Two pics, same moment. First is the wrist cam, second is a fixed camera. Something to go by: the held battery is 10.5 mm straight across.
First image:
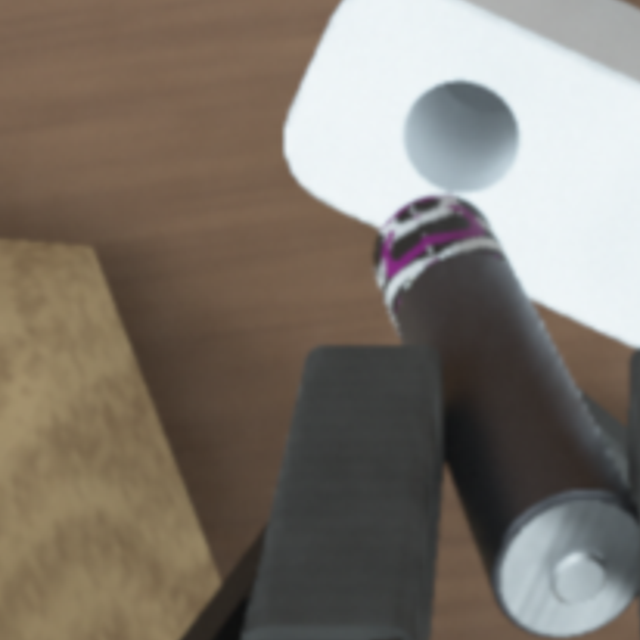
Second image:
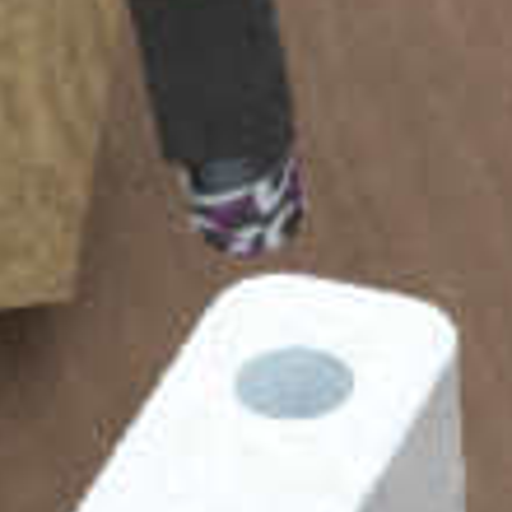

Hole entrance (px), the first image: (461, 137)
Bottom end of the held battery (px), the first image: (433, 248)
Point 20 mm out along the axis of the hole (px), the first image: (433, 212)
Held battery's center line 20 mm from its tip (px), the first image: (487, 369)
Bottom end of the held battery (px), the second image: (248, 209)
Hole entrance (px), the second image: (293, 383)
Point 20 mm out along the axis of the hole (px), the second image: (282, 209)
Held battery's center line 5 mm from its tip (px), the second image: (241, 178)
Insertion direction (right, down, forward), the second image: [0.09, 0.82, 0.56]
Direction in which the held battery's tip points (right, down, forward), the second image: [0.17, 0.58, 0.80]
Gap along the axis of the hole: 20.3 mm
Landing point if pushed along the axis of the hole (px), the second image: (260, 385)
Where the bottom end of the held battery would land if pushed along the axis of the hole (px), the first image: (462, 168)

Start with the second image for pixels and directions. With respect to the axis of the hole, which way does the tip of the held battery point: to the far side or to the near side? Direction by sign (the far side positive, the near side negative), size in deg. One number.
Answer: +19

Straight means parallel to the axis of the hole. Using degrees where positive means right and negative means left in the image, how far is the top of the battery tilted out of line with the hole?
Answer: -5°

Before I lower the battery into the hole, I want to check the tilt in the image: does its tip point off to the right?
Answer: Yes

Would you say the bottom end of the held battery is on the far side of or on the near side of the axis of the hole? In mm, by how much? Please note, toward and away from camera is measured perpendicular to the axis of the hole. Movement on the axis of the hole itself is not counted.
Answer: 0.1 mm to the near side

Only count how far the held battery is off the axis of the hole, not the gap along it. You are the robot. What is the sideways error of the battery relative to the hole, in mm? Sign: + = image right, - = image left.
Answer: -3.1 mm

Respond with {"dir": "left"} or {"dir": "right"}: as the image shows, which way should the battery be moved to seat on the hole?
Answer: {"dir": "right"}

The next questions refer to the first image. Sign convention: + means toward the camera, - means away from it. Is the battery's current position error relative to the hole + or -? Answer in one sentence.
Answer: The error is -.

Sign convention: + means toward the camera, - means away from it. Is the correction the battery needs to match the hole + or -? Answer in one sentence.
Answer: The correction is +.
